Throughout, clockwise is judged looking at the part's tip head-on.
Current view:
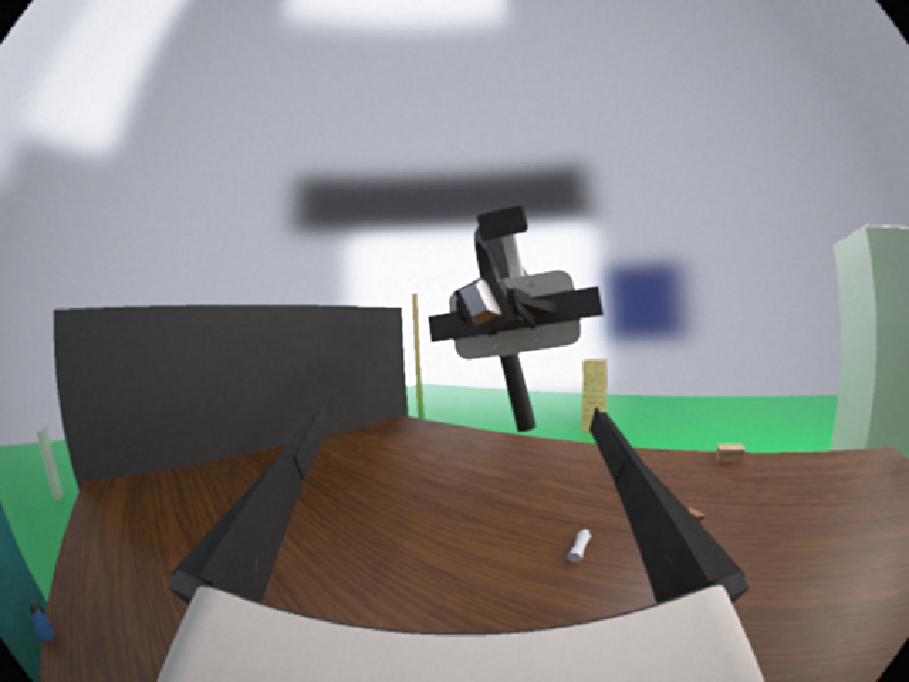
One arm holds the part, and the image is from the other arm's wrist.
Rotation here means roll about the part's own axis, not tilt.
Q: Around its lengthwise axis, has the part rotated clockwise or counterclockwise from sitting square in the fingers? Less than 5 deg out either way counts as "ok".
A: Counterclockwise
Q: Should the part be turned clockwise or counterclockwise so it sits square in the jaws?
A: Clockwise
